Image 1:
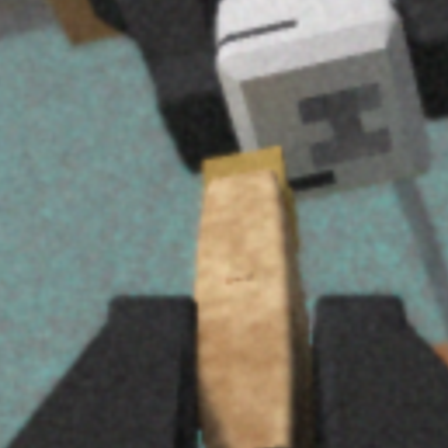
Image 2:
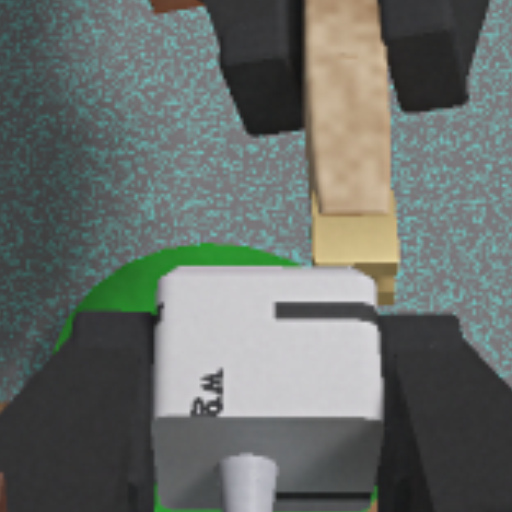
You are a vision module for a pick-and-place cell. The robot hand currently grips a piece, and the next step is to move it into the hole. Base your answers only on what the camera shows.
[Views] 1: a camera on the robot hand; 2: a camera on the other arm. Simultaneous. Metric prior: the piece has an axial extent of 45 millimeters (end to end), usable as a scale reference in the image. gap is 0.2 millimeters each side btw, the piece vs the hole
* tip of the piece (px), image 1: x=250, y=184
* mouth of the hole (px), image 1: x=345, y=126
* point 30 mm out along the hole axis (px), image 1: x=370, y=302
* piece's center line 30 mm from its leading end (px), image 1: x=256, y=373
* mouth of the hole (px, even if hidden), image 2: x=245, y=311
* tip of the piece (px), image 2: x=355, y=284
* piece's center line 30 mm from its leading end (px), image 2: x=342, y=54
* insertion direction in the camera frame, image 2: [-0.03, 0.77, -0.64]
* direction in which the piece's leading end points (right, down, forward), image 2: [-0.03, 0.77, -0.64]
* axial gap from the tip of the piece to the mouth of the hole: 4.2 mm
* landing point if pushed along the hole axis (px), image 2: x=357, y=321
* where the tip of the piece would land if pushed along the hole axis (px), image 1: x=250, y=162
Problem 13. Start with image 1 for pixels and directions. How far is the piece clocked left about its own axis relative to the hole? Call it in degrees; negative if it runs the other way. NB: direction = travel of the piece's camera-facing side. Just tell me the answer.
-2
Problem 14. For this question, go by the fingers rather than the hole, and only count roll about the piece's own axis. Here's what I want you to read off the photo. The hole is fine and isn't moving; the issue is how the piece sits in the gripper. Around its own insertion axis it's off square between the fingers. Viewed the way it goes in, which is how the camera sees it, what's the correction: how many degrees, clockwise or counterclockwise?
13 degrees clockwise
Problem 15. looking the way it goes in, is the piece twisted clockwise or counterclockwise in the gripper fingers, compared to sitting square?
counterclockwise
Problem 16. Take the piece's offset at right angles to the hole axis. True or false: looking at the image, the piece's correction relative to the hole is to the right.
True
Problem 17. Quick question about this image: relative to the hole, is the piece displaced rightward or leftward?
It's displaced leftward.
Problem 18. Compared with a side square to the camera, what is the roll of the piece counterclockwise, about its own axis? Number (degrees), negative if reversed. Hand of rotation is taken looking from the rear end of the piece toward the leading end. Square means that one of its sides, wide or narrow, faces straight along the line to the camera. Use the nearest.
11
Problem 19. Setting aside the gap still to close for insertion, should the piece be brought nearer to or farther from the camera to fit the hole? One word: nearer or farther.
nearer
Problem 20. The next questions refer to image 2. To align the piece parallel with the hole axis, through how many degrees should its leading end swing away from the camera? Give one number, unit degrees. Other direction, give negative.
0
